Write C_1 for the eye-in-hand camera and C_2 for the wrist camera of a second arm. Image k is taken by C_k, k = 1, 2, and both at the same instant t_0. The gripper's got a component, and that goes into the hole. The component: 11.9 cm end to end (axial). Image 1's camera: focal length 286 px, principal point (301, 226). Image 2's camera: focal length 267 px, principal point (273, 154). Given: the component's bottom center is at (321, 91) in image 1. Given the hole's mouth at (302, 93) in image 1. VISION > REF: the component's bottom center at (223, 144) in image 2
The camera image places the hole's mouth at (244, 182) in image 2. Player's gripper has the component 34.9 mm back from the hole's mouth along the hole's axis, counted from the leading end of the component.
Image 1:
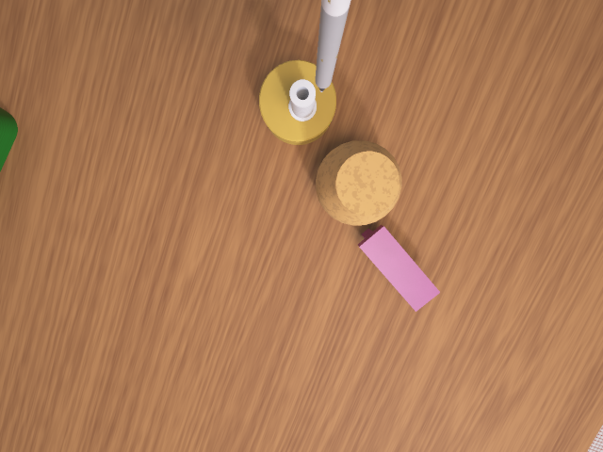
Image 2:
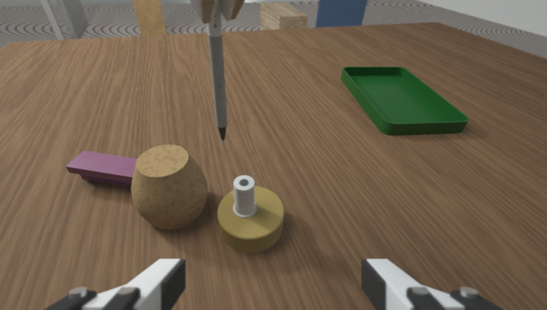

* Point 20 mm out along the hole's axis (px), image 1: (302, 81)
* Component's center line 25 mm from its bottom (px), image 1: (324, 72)
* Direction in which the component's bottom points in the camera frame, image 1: [0.02, -0.14, 0.99]
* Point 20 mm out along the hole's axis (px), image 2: (243, 162)
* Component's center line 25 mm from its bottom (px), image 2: (221, 112)
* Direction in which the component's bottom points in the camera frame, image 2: [-0.06, 0.77, 0.63]
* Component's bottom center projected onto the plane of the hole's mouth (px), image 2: (226, 180)
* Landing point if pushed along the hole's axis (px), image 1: (317, 109)
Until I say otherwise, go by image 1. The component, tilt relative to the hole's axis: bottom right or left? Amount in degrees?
Right, 1°
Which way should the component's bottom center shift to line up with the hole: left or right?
Left
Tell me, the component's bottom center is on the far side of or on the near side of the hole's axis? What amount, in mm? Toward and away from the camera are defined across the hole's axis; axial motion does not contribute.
Near side, 9 mm
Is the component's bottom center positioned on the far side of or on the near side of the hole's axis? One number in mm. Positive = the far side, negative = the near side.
-9
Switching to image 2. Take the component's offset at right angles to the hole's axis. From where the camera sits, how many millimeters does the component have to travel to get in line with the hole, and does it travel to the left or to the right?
13 mm, to the right
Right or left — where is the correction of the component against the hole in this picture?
Right
